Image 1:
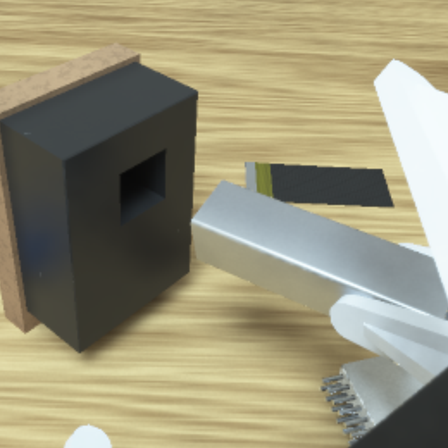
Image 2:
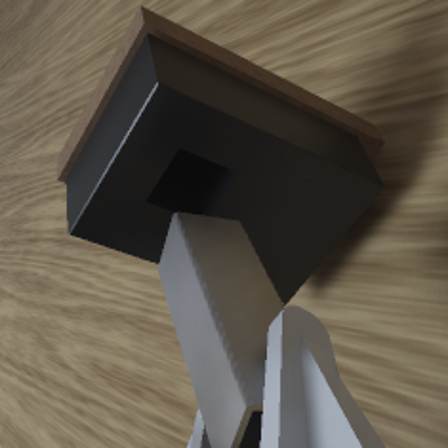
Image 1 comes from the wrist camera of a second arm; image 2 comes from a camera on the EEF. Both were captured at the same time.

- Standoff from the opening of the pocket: 22.4 mm
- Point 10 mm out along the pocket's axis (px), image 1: (171, 204)
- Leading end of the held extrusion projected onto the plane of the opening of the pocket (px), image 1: (143, 180)

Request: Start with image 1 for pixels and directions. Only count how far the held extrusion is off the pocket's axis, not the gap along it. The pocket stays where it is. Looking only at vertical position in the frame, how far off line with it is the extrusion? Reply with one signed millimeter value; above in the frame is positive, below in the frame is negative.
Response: +1.5 mm

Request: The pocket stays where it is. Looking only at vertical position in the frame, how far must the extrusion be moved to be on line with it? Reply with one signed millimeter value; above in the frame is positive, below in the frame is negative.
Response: -1.5 mm
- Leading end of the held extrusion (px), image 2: (199, 247)
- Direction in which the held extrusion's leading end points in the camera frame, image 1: [-0.86, -0.33, 0.40]

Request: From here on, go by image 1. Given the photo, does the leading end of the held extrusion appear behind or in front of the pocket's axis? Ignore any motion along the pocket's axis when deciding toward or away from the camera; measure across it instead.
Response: In front

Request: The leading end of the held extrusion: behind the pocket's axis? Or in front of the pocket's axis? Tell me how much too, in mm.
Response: In front, 1.4 mm
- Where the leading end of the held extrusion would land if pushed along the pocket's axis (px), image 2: (185, 184)
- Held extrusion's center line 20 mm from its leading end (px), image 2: (221, 302)
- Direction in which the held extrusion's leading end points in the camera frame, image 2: [-0.26, -0.52, 0.82]

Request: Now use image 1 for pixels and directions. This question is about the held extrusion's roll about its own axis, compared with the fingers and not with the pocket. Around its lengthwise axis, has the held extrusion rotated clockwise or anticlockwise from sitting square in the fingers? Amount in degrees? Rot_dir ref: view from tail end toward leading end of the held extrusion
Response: Anticlockwise, 14°
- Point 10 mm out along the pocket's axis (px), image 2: (199, 214)

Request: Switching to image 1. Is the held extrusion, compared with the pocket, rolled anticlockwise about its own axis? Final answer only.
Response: Yes

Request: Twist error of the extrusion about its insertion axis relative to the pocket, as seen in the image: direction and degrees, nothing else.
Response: counterclockwise 13°

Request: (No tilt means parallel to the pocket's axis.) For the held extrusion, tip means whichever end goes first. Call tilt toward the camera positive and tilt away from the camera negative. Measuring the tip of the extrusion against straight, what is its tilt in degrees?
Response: +6°
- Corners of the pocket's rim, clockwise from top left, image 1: (119, 174), (165, 148), (165, 198), (120, 226)
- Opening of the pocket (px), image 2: (193, 187)
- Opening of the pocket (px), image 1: (143, 187)
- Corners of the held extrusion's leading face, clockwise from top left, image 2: (174, 211), (242, 221), (223, 281), (156, 273)
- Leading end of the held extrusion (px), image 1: (210, 219)
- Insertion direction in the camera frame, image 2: [-0.19, -0.65, 0.73]
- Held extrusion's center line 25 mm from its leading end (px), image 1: (305, 258)
